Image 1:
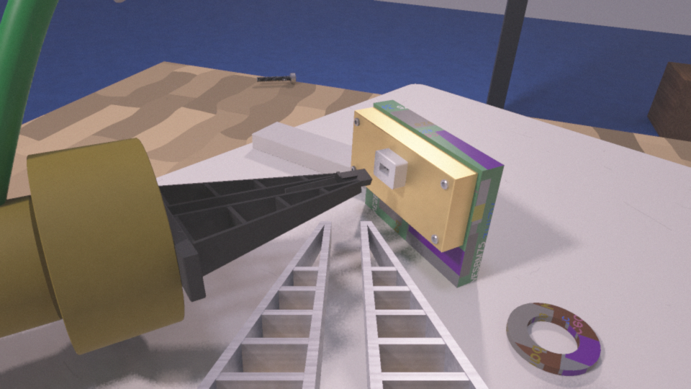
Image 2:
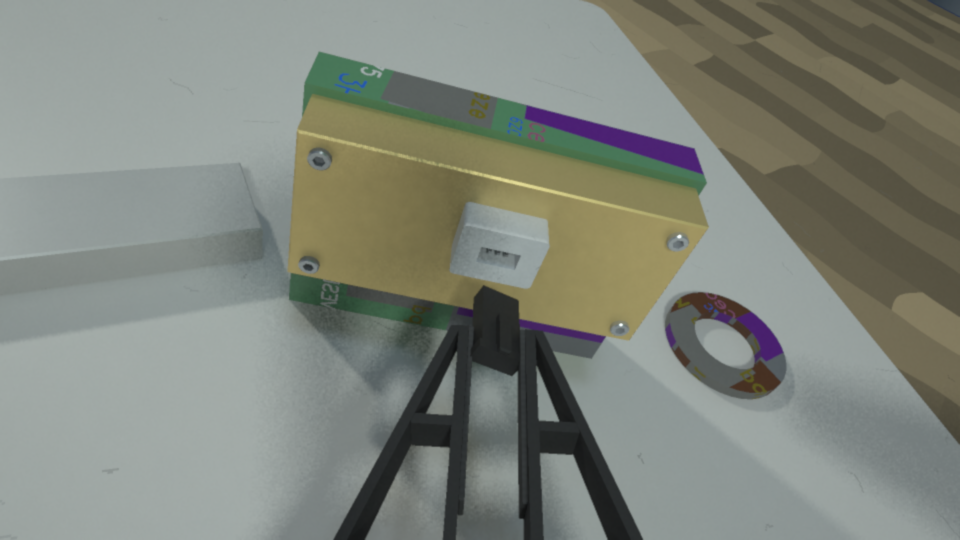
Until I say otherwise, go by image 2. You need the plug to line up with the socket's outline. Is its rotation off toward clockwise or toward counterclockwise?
It's off toward clockwise.

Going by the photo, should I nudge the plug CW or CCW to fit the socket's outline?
Nudge it 15° CCW.

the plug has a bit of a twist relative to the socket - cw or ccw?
cw

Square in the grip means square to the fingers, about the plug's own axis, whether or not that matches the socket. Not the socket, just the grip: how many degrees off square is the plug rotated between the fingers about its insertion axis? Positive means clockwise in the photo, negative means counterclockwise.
26°

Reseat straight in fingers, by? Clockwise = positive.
-26°

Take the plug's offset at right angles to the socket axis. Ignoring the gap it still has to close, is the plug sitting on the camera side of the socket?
No

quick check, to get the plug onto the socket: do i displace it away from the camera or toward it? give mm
toward the camera, 1.8 mm

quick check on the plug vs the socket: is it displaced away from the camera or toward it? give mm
away from the camera, 1.8 mm

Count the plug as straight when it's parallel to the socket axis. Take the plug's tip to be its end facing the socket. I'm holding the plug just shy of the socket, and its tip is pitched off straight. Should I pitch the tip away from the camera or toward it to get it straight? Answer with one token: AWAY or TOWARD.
TOWARD

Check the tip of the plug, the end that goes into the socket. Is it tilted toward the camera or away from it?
Away from it

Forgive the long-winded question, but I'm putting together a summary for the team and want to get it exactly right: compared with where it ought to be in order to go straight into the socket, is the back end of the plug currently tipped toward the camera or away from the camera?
Toward
